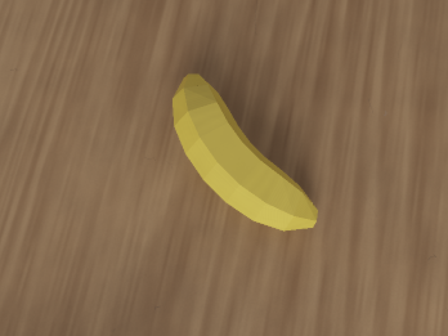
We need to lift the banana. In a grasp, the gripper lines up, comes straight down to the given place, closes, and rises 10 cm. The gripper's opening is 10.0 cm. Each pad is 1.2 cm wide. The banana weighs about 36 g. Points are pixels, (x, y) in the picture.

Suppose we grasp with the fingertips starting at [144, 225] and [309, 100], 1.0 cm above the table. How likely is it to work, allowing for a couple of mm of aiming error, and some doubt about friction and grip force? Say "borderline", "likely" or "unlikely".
borderline
